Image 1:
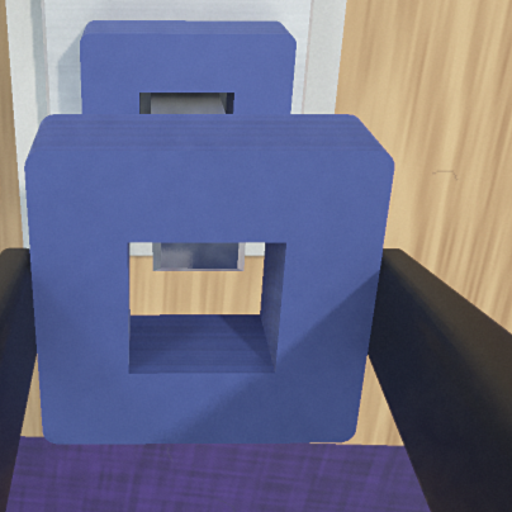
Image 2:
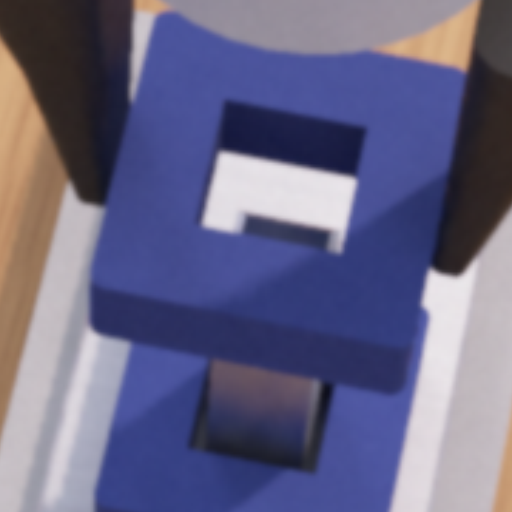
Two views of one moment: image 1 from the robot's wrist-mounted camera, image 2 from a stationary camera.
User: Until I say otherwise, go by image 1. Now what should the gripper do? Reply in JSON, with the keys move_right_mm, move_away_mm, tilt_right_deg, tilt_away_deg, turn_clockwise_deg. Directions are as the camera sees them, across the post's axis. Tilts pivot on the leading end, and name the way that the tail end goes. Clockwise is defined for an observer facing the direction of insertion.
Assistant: {"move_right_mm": 1.1, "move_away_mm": 0.6, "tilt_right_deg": 0, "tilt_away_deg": 0, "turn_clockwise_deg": 0}
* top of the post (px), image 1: (200, 233)
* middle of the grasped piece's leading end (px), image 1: (197, 257)
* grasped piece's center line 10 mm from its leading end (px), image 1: (201, 290)
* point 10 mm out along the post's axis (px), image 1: (204, 262)
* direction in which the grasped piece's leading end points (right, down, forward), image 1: [-0.01, -0.41, 0.91]
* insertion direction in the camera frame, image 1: [-0.01, -0.41, 0.91]
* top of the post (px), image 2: (279, 260)
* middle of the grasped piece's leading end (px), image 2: (275, 227)
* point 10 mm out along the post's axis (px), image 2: (283, 228)
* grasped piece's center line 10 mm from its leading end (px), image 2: (279, 194)
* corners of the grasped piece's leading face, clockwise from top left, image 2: (153, 62), (460, 123), (403, 399), (85, 334)
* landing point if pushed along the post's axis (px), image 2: (272, 256)
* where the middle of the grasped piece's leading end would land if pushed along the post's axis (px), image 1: (193, 231)
